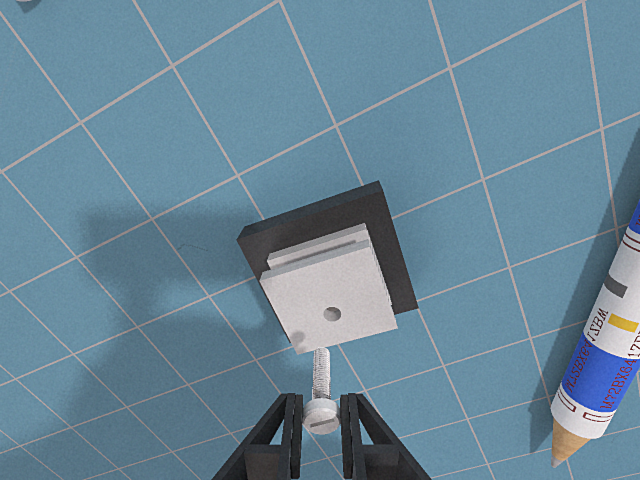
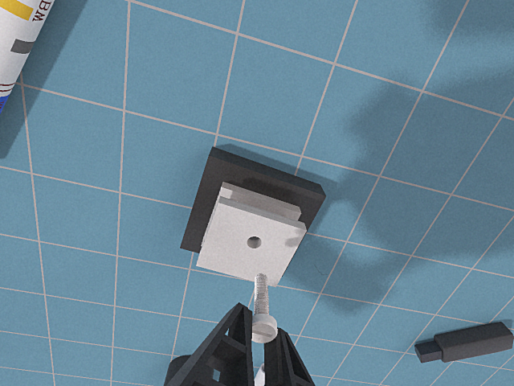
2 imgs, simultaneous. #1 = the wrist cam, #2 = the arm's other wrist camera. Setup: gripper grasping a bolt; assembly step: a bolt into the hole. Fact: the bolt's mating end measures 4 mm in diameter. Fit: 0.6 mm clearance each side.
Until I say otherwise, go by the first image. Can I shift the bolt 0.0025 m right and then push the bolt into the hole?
Yes. It's already straight, so go ahead.
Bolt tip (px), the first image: (321, 352)
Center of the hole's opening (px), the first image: (332, 314)
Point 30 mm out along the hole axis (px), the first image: (331, 400)
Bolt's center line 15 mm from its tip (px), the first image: (321, 403)
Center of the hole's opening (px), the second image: (254, 242)
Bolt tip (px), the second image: (261, 277)
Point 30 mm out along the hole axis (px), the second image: (255, 312)
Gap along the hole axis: 0.0158 m
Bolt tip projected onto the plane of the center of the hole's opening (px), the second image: (259, 246)
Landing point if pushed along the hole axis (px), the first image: (323, 314)
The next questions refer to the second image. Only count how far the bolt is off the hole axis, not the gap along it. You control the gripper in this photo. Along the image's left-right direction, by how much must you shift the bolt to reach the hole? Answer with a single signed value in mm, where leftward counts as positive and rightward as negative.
+1.9 mm
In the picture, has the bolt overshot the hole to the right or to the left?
It has overshot to the right.
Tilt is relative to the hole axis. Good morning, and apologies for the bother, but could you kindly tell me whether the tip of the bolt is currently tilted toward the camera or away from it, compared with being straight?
Away
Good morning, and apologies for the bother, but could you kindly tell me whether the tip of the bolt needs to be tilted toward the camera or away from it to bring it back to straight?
Toward
